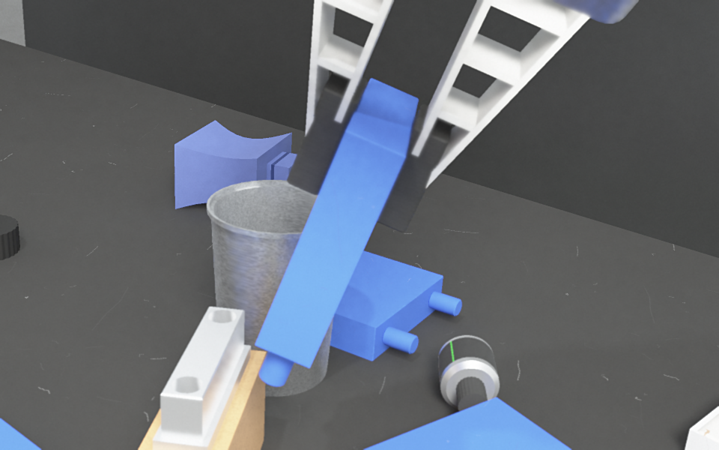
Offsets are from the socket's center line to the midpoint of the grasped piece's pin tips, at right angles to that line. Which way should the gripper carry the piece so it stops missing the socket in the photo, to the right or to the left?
It should carry it to the left.
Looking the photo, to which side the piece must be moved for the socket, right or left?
Left
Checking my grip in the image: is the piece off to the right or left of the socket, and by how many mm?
Right, 24.5 mm
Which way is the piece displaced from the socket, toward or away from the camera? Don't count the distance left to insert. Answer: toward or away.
toward
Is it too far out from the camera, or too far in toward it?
Too far in toward the camera, 3.9 mm.
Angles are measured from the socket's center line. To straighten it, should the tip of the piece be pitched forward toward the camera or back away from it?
The tip should be pitched forward toward the camera.
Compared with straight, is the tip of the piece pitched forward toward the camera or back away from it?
The tip is pitched back away from the camera.
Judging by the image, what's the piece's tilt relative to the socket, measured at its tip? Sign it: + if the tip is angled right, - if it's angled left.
-19°
